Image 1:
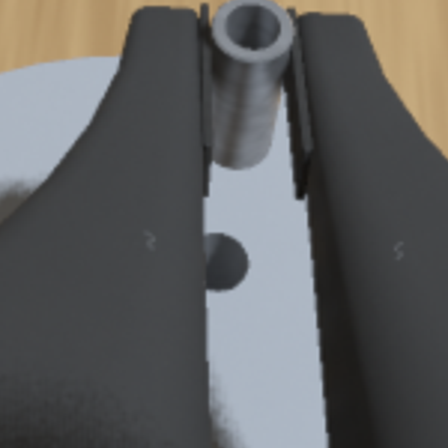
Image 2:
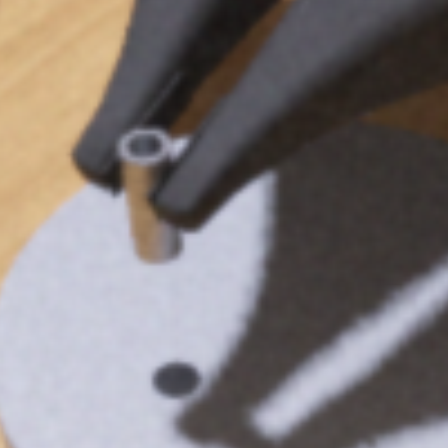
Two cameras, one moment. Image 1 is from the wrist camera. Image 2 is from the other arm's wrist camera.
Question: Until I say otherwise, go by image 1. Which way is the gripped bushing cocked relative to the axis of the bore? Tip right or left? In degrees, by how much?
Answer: 0°
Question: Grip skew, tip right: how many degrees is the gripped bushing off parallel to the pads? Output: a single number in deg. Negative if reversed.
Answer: 0
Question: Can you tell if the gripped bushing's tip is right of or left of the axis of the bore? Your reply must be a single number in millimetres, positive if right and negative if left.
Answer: -0.1
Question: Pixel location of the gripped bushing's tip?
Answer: [235, 138]
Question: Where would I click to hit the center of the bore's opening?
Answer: [217, 261]
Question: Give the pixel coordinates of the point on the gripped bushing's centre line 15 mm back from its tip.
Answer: [251, 35]
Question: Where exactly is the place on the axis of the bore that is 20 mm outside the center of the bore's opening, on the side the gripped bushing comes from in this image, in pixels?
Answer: [232, 162]
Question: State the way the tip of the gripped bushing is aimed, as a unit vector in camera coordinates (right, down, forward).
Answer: [-0.02, 0.59, 0.80]
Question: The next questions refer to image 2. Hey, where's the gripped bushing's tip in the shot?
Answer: [158, 246]
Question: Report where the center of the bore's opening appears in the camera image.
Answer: [176, 379]
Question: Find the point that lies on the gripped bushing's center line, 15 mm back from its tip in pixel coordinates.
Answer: [145, 152]
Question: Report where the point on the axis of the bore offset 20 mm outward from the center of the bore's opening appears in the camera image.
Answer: [161, 269]
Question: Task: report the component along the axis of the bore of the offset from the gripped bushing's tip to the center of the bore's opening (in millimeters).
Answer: 24.0 mm
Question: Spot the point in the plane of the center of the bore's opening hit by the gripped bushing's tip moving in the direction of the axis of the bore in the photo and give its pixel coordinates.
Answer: [176, 380]
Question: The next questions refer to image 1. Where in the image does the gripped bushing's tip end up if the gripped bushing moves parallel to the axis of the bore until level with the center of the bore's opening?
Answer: [216, 260]
